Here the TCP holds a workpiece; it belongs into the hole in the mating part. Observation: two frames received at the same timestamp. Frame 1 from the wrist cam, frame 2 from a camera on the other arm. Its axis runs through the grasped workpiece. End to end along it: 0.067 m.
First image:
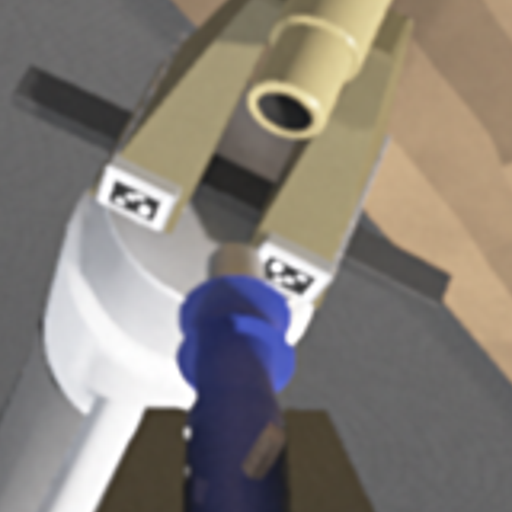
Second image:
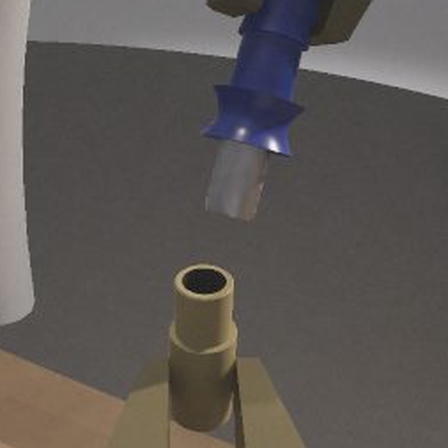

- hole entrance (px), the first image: [284, 111]
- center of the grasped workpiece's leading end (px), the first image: [235, 265]
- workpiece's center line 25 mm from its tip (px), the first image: [234, 366]
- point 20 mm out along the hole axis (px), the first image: [241, 200]
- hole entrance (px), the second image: [204, 280]
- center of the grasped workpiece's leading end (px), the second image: [228, 214]
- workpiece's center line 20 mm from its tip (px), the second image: [253, 116]
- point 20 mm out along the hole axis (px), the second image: [205, 206]
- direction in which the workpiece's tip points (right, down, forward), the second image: [-0.24, 0.92, 0.32]
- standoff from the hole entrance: 25 mm
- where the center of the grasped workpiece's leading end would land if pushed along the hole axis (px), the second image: [224, 312]
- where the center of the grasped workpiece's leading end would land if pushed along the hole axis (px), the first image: [286, 155]
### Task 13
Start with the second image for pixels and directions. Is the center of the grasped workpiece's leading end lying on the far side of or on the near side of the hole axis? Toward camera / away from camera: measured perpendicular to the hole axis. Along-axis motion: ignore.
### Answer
near side
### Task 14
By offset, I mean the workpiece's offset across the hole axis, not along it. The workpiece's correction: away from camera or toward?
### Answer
Away from the camera.
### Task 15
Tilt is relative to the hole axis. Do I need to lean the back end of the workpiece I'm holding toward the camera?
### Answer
Yes.
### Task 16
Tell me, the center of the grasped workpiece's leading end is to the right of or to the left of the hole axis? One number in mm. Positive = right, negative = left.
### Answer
5
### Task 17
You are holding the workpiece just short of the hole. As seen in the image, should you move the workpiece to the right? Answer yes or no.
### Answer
No
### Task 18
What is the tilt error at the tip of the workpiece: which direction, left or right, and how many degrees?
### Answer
Left, 12°
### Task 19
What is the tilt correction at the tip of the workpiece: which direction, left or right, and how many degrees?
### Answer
Right, 12°
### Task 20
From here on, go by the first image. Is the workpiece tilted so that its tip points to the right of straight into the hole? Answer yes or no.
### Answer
no
